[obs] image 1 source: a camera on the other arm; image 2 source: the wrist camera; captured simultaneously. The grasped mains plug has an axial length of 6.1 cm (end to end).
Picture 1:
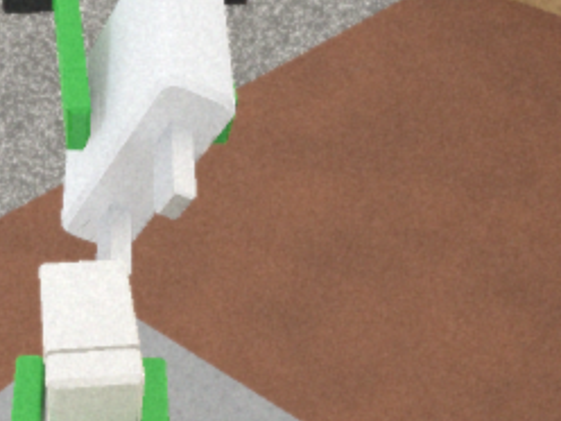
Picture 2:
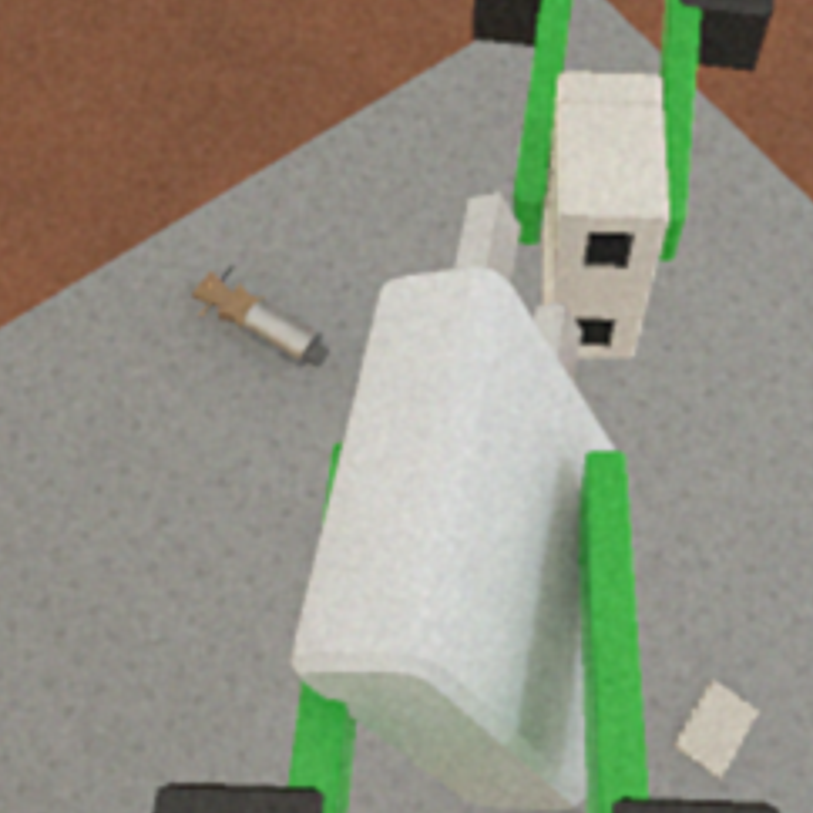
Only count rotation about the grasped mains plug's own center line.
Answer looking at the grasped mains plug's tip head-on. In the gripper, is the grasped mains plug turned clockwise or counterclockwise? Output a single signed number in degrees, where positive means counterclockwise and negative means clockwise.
-24
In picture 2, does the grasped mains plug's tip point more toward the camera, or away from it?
Away
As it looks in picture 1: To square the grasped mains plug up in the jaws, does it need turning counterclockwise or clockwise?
Counterclockwise
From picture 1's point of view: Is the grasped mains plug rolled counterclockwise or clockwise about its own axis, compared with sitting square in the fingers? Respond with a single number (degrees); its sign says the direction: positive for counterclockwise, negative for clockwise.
-24
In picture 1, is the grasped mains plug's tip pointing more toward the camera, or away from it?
Toward
